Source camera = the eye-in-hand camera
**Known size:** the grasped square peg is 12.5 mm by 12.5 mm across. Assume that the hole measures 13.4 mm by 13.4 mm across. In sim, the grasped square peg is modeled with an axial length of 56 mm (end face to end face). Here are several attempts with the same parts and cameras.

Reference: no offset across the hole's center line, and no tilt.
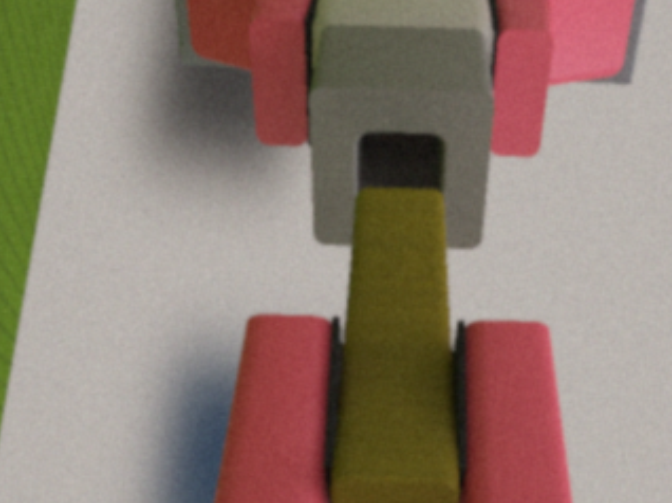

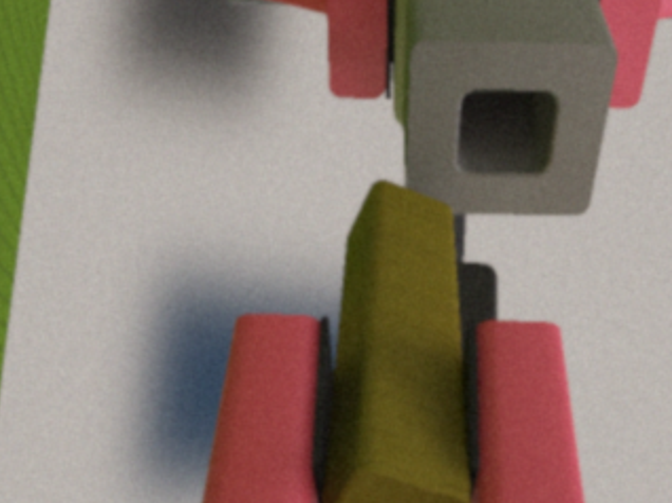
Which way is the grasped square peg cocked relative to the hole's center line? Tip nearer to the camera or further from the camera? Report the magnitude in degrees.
5° further
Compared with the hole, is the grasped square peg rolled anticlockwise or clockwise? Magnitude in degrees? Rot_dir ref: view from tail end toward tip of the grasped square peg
22° clockwise
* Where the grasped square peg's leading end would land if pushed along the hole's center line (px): (398, 200)

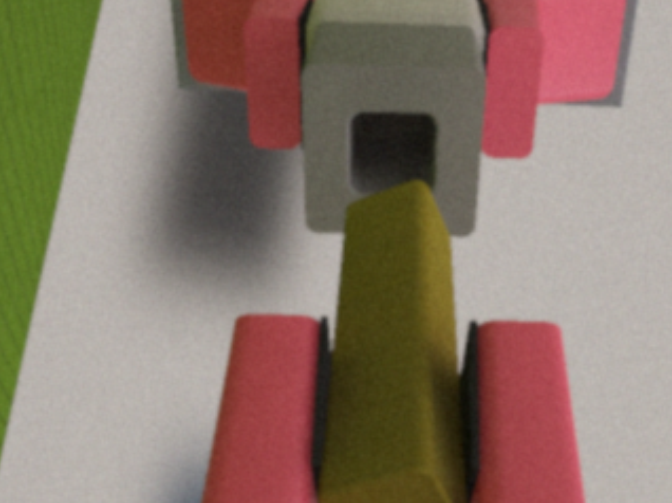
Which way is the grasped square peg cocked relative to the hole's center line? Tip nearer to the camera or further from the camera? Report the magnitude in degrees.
7° nearer
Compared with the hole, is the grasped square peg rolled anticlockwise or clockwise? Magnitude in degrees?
24° anticlockwise
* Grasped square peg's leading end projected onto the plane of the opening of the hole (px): (399, 180)

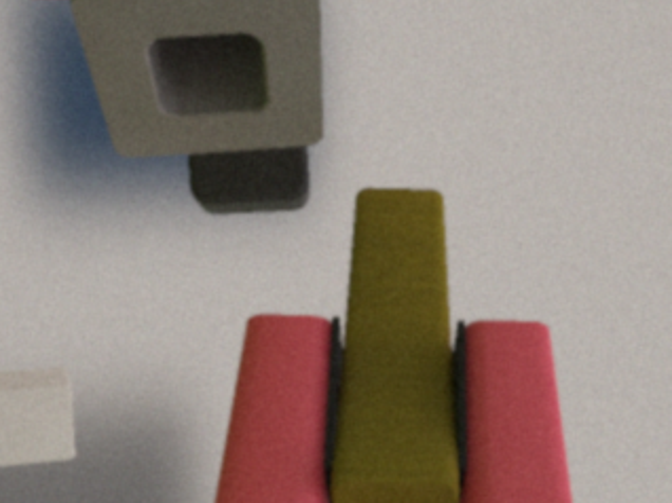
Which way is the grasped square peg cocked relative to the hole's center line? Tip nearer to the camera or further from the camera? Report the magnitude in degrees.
23° further
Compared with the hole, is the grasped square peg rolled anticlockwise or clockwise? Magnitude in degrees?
0°
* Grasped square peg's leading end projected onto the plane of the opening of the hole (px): (392, 186)

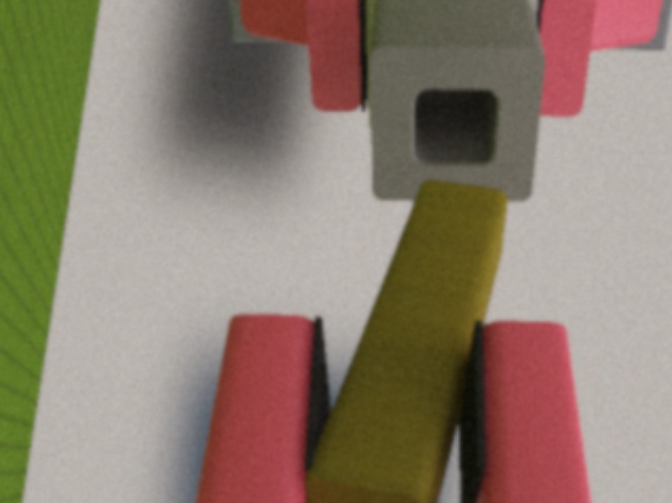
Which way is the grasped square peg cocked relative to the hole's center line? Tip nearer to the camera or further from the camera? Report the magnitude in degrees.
1° nearer
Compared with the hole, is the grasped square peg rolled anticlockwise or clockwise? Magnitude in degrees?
1° clockwise
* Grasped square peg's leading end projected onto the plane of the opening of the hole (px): (454, 128)

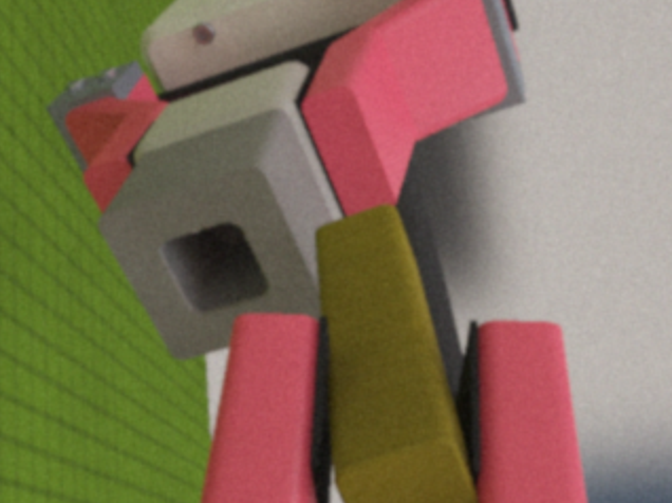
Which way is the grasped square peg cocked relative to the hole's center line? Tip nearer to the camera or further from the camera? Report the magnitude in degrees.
4° further
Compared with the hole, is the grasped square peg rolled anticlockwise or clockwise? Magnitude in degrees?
2° clockwise
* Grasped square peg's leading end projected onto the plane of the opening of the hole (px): (368, 235)

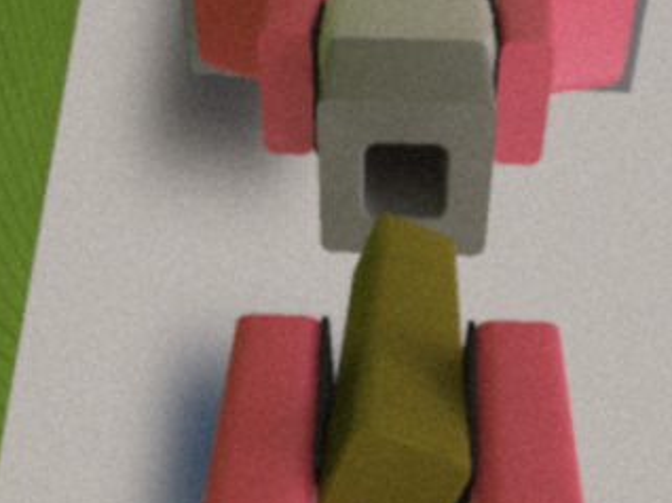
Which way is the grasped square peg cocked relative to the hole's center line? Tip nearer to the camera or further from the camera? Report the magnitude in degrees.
10° further
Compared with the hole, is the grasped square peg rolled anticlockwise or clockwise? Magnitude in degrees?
21° clockwise
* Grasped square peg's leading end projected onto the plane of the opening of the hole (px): (404, 197)

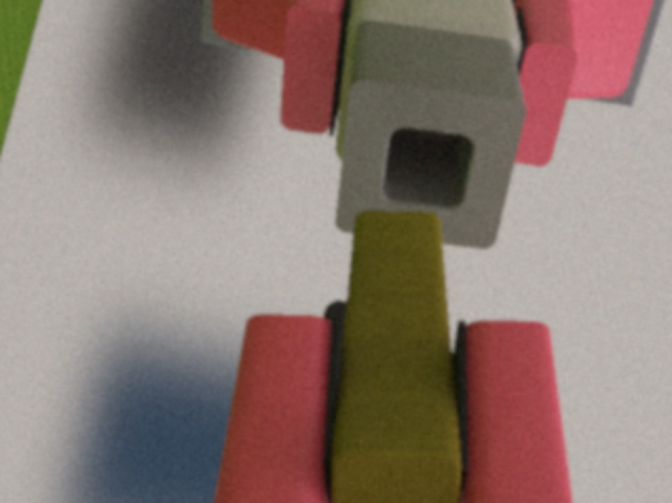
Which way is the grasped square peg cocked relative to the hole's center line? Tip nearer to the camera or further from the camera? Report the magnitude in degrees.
7° further
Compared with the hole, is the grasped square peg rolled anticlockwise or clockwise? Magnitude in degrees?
6° anticlockwise
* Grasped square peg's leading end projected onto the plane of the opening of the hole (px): (398, 177)
